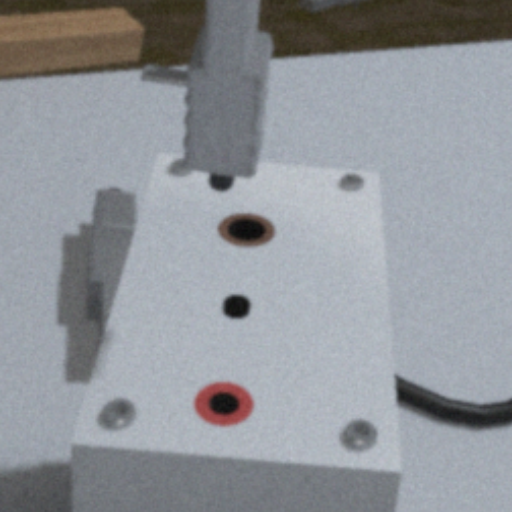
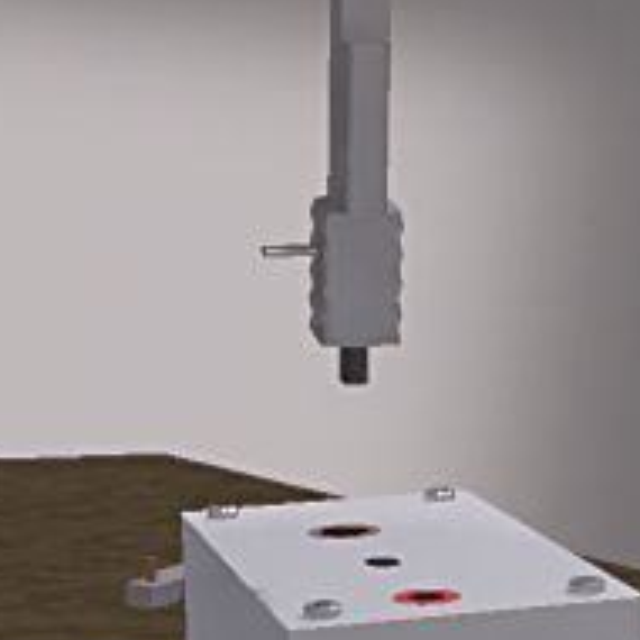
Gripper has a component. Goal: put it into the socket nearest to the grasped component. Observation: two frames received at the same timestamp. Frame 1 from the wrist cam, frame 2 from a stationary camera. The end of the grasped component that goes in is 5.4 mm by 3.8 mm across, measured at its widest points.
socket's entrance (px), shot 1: (236, 306)
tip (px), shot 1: (221, 180)
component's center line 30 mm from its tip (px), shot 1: (233, 10)
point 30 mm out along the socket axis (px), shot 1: (247, 147)
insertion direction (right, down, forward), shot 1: [-0.08, 0.89, 0.44]
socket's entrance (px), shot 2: (382, 562)
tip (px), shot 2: (353, 380)
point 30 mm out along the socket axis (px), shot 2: (374, 339)
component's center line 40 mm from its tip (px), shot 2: (358, 77)
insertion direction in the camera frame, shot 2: [0.04, 0.99, 0.11]
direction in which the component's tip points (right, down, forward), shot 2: [-0.01, 0.97, 0.26]
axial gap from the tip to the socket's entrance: 25 mm
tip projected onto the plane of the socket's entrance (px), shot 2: (360, 566)
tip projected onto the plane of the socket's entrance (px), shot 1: (214, 311)
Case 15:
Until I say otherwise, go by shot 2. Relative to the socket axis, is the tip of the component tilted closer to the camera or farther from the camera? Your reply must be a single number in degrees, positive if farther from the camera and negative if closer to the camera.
8.4
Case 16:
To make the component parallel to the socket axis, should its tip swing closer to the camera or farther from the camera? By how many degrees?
closer, 8.4°
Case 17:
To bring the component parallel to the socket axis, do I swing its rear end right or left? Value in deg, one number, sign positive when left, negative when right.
3.2
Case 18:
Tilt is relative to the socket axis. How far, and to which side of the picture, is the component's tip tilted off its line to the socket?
3.2° to the left
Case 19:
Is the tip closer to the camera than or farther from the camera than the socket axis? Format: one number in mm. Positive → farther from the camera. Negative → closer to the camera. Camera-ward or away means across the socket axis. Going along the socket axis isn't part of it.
-2
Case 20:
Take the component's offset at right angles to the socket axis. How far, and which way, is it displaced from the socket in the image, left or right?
3 mm left
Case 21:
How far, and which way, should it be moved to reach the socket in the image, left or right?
3 mm right
